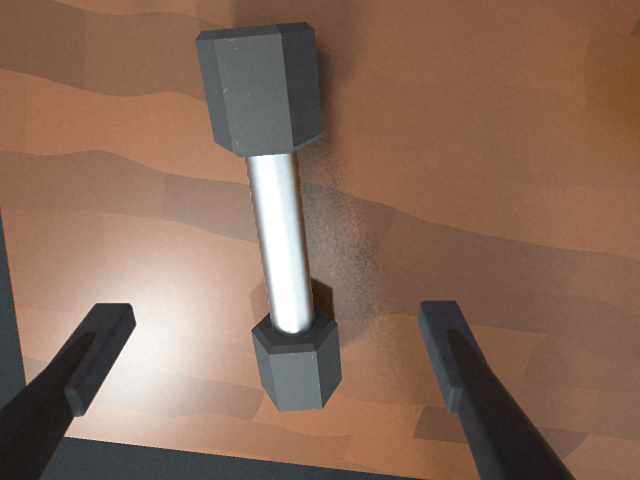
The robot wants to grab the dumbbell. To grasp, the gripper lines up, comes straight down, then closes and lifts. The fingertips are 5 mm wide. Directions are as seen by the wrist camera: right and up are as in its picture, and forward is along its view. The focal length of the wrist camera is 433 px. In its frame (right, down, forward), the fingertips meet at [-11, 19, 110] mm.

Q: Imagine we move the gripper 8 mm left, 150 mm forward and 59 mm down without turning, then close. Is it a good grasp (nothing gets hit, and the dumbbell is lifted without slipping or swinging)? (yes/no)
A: no

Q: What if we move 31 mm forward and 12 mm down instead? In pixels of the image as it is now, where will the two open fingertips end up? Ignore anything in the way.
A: [176, 333] and [396, 331]

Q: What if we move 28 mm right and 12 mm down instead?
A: [245, 360] and [528, 357]

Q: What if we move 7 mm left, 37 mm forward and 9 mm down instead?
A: [159, 322] and [371, 320]

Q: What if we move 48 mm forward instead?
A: [190, 291] and [387, 290]

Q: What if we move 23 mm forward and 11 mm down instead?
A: [167, 338] and [400, 336]

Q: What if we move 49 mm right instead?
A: [327, 314] and [608, 312]
